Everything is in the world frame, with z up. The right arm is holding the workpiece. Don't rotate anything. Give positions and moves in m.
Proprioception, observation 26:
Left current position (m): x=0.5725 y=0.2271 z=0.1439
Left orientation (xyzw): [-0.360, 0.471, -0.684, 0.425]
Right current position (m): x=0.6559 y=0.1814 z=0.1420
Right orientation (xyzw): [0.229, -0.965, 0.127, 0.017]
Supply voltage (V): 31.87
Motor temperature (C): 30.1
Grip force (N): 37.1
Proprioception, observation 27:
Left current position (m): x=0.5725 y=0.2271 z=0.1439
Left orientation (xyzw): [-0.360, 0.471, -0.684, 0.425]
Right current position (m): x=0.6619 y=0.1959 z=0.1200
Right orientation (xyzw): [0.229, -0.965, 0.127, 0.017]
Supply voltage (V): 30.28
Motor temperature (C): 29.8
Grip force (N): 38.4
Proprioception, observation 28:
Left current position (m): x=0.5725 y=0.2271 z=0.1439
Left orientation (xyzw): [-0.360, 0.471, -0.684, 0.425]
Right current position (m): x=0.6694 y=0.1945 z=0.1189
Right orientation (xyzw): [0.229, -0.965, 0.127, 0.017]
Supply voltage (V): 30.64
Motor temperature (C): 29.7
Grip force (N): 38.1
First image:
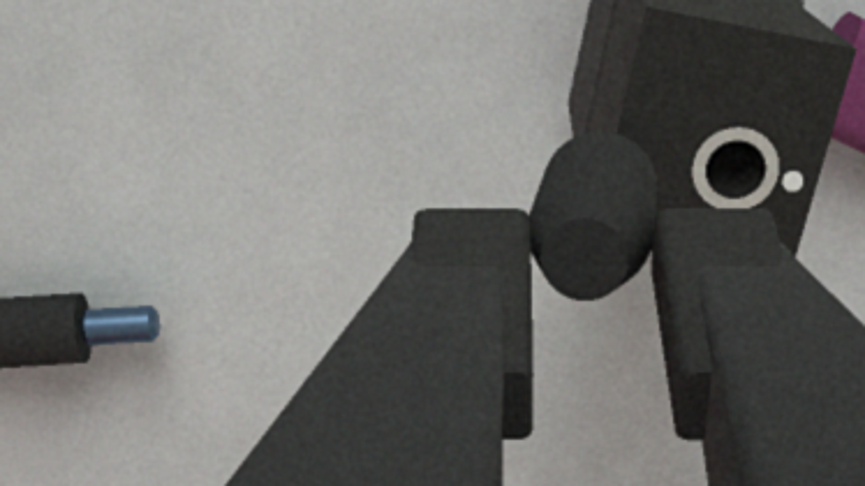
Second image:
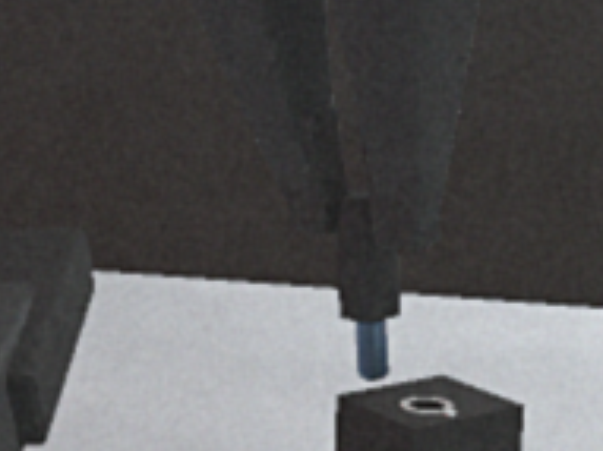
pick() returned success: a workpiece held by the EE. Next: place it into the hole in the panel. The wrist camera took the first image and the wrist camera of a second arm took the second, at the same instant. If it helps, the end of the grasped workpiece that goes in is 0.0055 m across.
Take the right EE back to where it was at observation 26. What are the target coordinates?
x=0.6559 y=0.1814 z=0.1420
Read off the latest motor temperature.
29.7 C
